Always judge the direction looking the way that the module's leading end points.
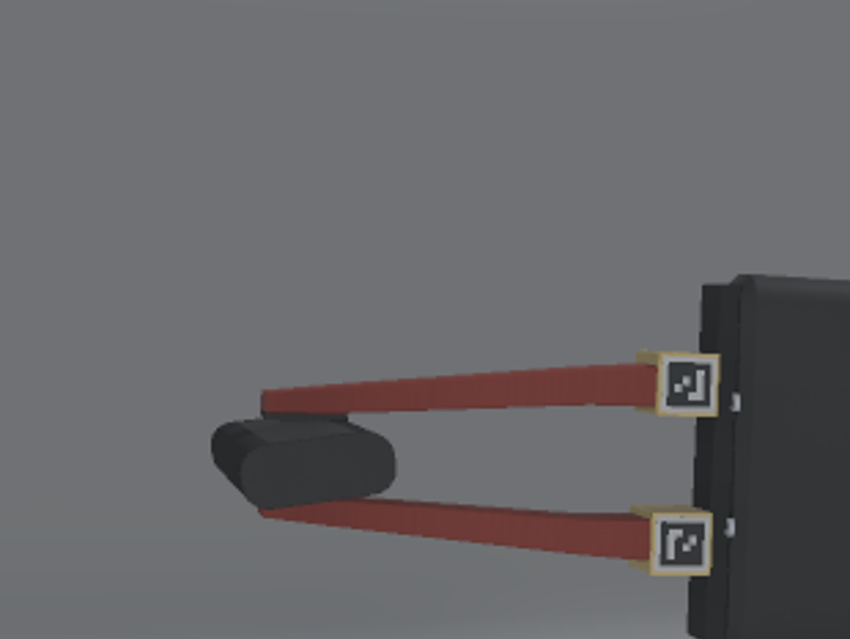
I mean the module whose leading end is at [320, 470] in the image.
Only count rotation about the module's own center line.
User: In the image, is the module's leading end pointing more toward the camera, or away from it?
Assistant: Toward
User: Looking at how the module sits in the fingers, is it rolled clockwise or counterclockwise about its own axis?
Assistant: Clockwise
